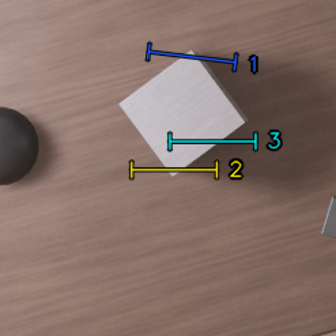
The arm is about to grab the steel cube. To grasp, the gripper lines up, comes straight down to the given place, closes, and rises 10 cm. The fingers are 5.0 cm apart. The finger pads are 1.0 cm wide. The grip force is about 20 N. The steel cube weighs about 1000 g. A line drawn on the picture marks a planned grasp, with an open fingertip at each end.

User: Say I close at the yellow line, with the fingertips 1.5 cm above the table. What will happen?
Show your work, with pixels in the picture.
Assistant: Open fingertips: (131, 169) and (216, 169)
Way in: clear.
The fingers overlap it by 3.6 cm from their tips.
They meet a corner or a slope.
That's too steep for friction to hold.
Answer: It slips out as the fingers close.
